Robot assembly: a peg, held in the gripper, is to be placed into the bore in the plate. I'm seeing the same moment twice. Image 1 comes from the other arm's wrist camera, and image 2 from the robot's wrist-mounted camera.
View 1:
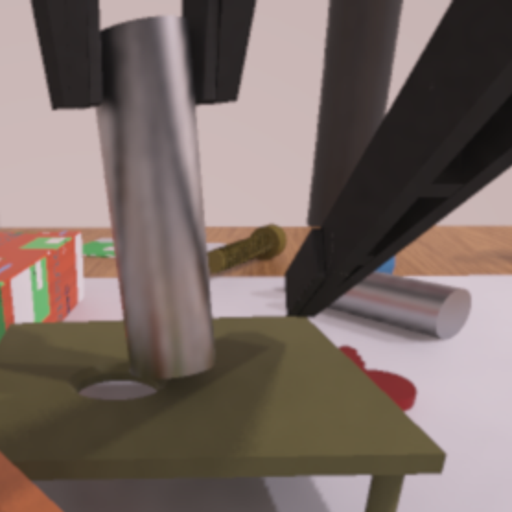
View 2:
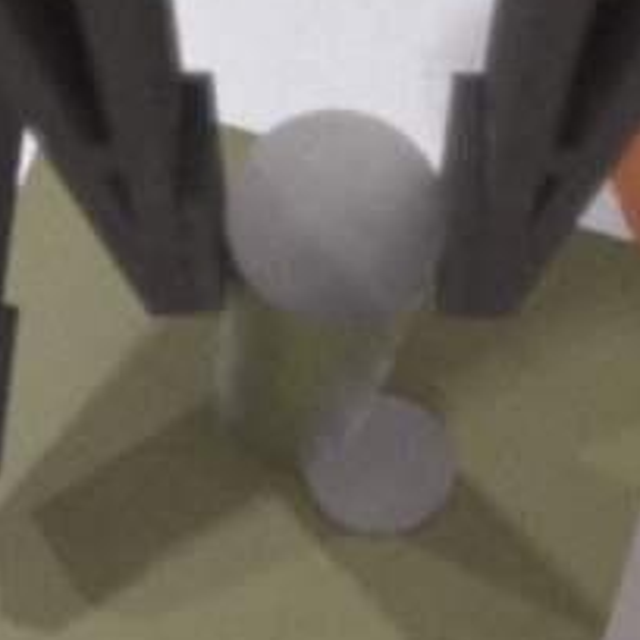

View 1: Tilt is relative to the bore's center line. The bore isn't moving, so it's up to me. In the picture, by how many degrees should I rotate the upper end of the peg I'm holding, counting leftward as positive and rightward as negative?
-7°
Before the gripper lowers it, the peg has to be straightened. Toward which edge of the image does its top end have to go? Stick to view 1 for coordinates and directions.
Right
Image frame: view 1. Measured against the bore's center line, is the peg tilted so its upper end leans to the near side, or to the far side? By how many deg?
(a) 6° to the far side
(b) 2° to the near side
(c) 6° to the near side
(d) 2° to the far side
a
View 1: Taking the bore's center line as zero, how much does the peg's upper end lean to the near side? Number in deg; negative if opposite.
-6
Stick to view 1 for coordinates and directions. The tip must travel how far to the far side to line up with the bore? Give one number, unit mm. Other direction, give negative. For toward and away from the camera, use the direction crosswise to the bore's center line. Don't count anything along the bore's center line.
2.1
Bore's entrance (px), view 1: (117, 380)
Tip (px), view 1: (172, 366)
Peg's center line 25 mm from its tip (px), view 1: (158, 237)
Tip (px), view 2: (293, 395)
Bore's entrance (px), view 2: (380, 454)
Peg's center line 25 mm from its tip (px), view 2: (308, 333)
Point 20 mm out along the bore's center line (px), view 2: (387, 389)
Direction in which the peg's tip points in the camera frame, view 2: [-0.06, 0.08, 1.00]
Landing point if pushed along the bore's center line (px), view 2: (293, 407)
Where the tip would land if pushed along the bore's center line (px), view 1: (172, 383)
